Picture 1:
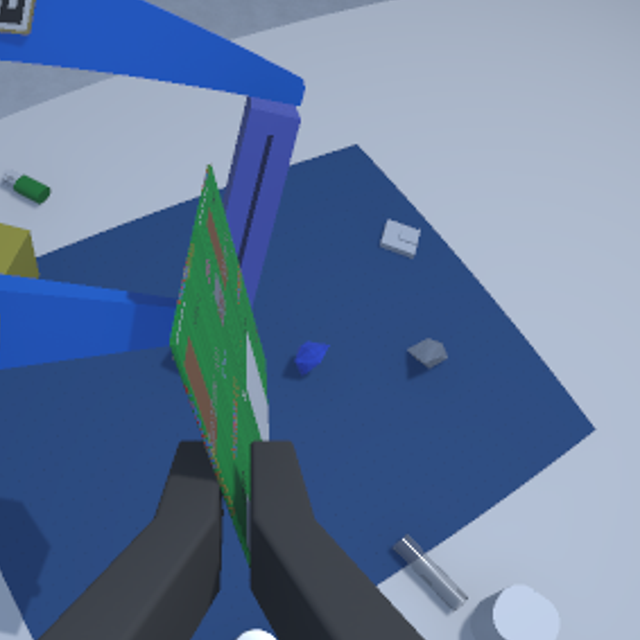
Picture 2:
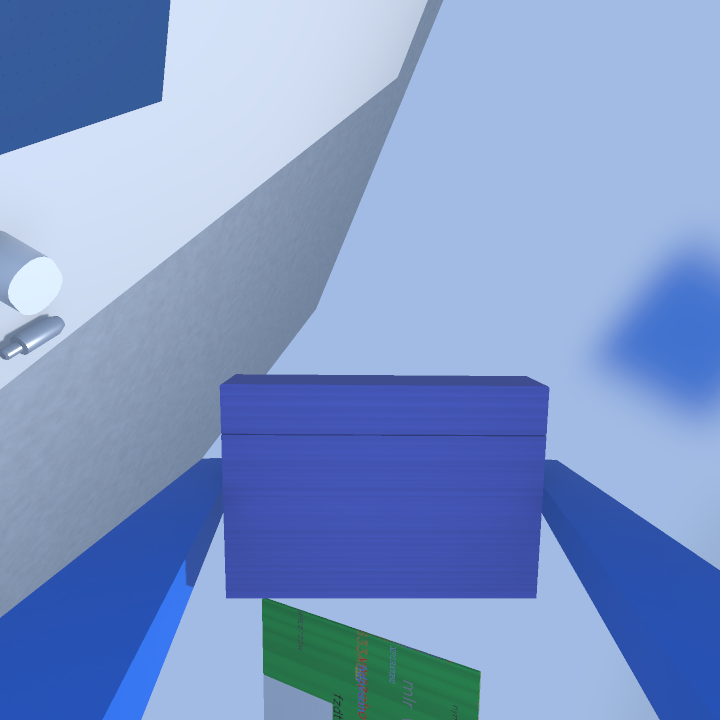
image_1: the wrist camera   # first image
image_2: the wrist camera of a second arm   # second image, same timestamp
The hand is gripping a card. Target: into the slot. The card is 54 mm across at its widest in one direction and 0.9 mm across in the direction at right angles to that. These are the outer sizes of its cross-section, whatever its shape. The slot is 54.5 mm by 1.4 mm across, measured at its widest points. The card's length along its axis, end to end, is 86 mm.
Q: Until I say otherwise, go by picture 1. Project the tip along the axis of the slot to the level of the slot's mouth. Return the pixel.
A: [238, 251]
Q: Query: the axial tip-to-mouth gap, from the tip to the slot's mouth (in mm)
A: 11.6 mm
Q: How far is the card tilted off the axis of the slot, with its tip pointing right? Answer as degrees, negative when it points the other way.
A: 0
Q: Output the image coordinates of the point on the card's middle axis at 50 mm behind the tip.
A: [235, 374]
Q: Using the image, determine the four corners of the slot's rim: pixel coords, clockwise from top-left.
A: [267, 138], [272, 139], [226, 325], [221, 324]
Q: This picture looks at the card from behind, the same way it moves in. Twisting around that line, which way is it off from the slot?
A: Counterclockwise.
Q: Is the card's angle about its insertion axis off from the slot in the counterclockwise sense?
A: Yes.
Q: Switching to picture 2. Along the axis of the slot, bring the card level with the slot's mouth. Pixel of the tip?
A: [360, 583]
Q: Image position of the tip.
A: [360, 630]
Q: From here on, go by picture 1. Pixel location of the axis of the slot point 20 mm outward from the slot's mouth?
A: [245, 265]
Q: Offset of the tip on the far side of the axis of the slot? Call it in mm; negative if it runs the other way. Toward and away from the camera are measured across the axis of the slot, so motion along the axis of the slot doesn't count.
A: +4.2
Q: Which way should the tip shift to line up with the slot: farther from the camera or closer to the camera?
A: Closer
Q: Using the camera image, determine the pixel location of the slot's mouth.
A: [245, 236]
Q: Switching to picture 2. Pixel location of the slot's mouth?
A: [380, 581]
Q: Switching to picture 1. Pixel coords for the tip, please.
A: [238, 268]
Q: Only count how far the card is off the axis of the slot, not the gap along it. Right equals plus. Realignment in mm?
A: 1.6 mm
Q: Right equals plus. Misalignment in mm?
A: -1.6 mm
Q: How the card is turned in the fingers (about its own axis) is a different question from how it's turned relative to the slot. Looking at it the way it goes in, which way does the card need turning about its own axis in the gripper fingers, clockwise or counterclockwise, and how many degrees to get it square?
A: 14° clockwise
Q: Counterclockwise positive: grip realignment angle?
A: -14°
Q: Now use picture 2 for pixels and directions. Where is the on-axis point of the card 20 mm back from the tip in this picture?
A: [359, 710]
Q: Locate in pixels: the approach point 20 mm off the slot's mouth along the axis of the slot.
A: [379, 662]
